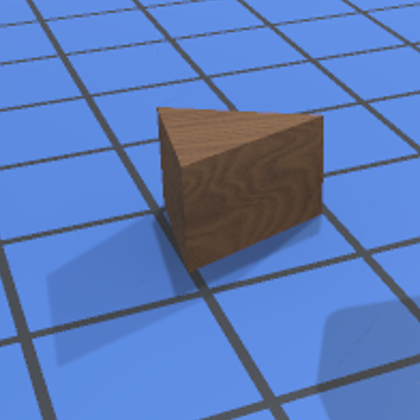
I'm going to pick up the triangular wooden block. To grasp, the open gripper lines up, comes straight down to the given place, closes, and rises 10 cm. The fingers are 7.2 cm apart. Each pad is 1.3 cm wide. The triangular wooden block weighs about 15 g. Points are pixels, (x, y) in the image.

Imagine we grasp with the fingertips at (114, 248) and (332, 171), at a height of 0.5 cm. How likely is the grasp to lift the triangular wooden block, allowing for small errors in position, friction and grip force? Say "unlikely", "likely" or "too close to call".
too close to call
